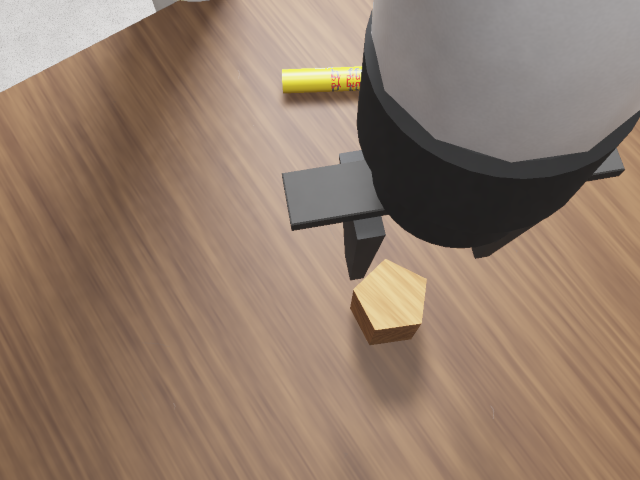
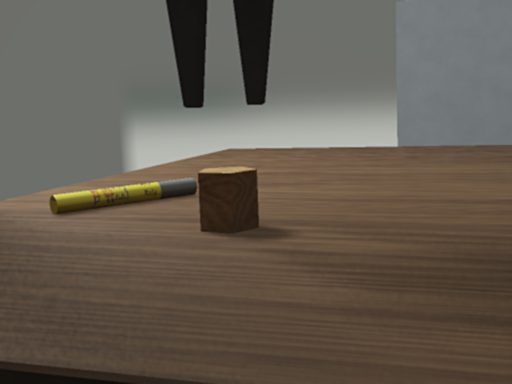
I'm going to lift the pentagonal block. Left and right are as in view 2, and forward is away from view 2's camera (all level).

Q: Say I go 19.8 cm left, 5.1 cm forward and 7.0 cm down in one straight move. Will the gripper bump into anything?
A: No.
